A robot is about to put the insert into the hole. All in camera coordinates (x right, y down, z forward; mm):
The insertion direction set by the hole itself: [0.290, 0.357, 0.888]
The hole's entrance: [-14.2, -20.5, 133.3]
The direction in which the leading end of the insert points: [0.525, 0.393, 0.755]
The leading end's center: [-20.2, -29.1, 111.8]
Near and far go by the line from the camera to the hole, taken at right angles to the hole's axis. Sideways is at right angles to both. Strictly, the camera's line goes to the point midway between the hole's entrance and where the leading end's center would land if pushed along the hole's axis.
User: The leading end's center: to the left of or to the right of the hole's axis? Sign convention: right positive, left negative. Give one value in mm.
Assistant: +0.8
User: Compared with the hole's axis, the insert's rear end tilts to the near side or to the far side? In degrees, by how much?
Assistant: 12° to the far side
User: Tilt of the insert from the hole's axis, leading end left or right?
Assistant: right
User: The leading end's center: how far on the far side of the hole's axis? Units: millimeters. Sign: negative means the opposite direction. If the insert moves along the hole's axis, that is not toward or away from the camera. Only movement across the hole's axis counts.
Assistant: -0.6
